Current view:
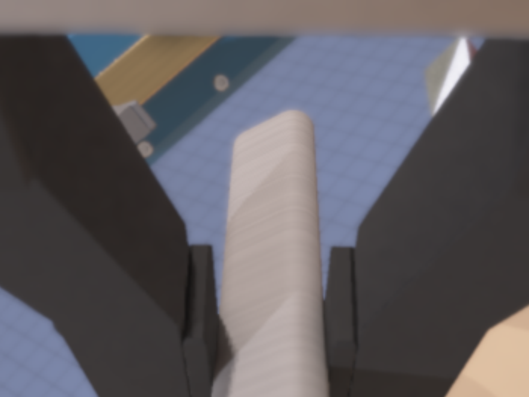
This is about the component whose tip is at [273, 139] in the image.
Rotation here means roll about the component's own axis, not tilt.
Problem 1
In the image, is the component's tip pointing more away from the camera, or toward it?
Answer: Away

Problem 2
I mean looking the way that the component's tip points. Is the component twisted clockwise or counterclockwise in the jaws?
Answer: Counterclockwise

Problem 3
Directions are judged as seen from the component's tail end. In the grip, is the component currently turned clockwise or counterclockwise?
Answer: Counterclockwise

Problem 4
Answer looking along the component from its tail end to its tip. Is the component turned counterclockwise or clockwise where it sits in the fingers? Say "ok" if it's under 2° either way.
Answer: Counterclockwise
